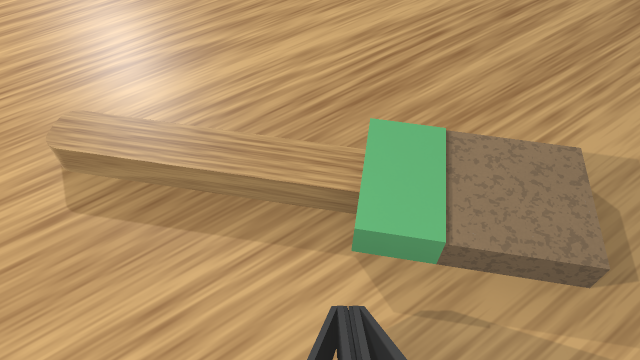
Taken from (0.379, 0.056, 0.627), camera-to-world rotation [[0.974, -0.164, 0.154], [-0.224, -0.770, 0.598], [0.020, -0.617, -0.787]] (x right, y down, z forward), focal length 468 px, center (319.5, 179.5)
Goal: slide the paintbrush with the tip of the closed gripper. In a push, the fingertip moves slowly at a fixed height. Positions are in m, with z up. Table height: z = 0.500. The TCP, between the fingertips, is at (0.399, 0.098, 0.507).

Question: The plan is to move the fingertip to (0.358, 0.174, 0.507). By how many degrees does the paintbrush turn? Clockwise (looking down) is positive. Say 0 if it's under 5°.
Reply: 10
